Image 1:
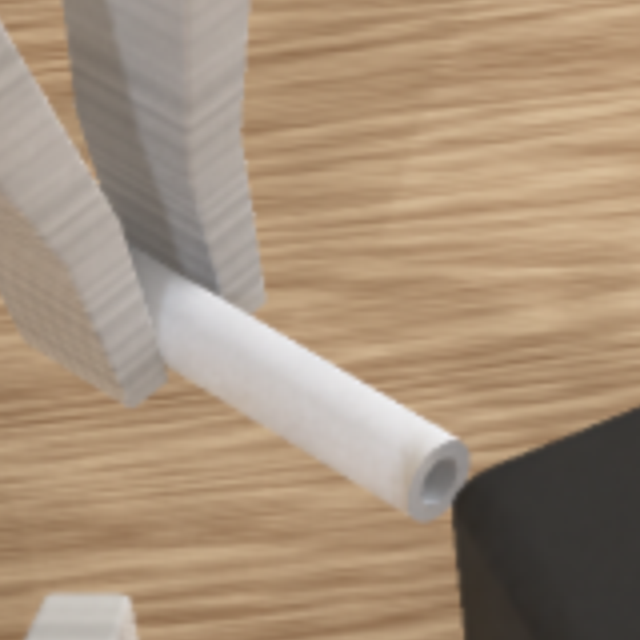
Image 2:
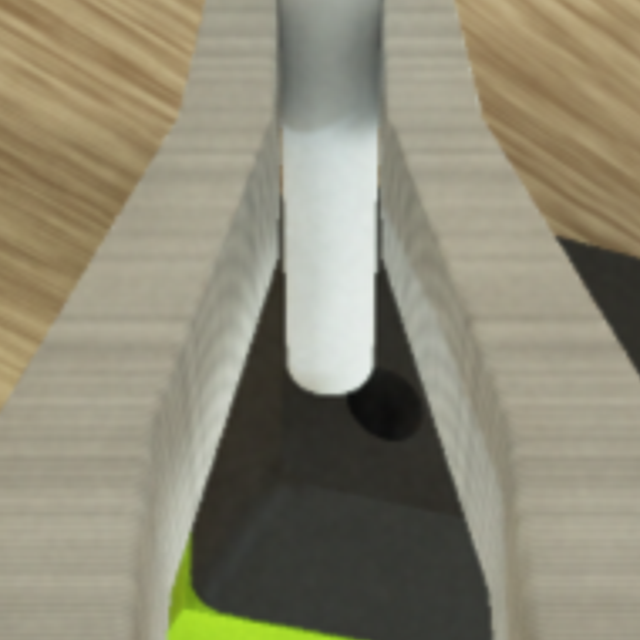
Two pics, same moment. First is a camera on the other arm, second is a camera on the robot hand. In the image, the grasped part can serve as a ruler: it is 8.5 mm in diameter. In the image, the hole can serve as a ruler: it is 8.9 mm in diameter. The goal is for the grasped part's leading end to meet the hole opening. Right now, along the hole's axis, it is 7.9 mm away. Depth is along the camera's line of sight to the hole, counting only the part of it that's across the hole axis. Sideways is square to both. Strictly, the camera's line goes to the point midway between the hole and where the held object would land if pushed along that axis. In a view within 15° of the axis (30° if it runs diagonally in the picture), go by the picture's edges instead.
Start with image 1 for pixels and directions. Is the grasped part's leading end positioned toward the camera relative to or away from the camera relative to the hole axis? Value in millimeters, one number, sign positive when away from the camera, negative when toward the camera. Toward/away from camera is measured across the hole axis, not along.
-4.9
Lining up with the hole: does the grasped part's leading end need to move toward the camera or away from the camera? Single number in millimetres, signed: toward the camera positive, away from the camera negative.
-4.9
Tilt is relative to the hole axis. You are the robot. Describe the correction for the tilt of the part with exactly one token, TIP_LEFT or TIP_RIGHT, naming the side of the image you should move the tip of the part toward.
TIP_LEFT
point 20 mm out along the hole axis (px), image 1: (474, 374)
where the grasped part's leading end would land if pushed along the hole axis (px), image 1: (476, 540)
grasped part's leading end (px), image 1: (439, 481)
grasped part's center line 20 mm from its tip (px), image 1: (288, 389)
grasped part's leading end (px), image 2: (330, 360)
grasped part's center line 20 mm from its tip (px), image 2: (330, 220)
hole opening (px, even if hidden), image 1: (568, 516)
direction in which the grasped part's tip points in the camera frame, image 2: [0.00, 0.77, 0.64]
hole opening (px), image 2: (385, 403)
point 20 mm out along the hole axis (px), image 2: (466, 296)
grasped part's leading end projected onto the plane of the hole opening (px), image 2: (301, 402)
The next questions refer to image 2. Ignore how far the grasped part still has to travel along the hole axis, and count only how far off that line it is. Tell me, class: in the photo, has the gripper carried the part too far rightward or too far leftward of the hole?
It has carried it too far leftward.
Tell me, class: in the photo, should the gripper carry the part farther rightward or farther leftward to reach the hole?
It should carry it farther rightward.
